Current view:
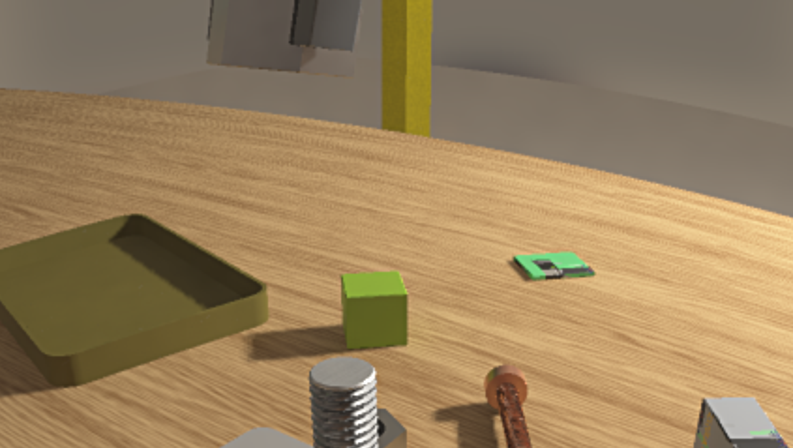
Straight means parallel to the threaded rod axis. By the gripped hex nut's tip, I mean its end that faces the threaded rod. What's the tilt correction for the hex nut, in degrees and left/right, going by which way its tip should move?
9° right
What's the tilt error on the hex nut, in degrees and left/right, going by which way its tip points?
9° left
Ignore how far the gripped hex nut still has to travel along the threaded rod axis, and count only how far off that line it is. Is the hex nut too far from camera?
No
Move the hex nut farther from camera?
Yes
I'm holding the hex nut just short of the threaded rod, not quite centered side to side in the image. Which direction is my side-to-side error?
Leftward.
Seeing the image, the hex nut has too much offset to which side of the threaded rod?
The left
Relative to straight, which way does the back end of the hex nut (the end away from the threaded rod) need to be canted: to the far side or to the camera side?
Camera side
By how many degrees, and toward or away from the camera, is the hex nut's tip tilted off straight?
8 degrees, toward the camera.
